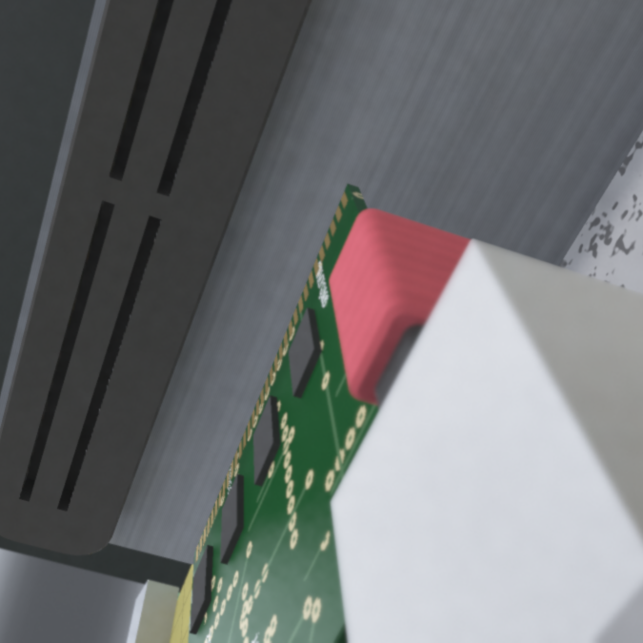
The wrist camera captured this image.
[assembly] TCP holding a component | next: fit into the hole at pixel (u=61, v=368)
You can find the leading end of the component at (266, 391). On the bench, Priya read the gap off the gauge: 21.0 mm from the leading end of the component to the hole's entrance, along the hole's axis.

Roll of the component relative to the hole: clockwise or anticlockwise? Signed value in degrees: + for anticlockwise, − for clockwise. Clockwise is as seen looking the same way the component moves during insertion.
0
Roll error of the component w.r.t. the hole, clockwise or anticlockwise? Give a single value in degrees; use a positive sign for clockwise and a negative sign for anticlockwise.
0
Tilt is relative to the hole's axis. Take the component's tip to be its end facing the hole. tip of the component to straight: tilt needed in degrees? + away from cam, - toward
-4°
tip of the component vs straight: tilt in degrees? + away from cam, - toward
+4°
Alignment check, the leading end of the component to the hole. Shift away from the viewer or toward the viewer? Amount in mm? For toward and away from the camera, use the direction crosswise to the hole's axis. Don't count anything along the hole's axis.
away, 18.5 mm
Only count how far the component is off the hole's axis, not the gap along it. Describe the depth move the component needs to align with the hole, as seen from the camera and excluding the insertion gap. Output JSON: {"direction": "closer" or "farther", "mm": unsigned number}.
{"direction": "farther", "mm": 18.5}
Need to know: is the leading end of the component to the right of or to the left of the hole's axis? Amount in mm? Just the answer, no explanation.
right, 33.3 mm
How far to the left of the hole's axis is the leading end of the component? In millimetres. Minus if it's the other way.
-33.3
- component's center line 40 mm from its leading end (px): (277, 603)
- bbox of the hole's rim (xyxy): [19, 204, 113, 498]
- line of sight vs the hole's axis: 37 degrees
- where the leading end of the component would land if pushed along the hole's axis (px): (265, 318)
